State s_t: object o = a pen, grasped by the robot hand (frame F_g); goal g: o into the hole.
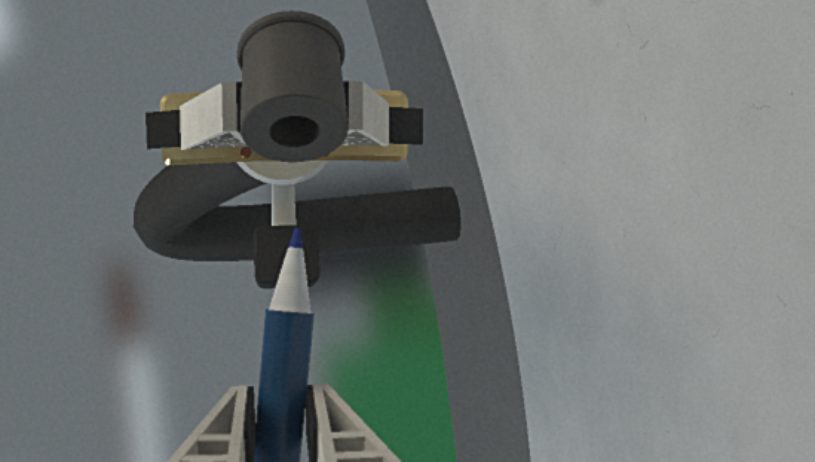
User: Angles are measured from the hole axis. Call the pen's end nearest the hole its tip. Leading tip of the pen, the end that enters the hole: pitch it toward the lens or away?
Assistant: Away
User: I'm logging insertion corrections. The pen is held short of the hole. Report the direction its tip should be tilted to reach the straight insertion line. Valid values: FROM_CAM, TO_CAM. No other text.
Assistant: FROM_CAM
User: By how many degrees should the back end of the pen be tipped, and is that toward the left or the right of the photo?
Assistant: 7°, toward the right.
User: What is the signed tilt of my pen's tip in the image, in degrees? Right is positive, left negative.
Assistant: 7°
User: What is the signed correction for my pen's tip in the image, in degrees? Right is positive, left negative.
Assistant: -7°
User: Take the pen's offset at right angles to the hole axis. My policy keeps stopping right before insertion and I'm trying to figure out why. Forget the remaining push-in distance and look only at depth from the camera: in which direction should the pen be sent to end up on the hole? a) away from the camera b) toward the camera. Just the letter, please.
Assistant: b
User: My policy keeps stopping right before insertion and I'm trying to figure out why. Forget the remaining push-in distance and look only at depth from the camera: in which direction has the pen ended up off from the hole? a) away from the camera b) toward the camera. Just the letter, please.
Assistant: a
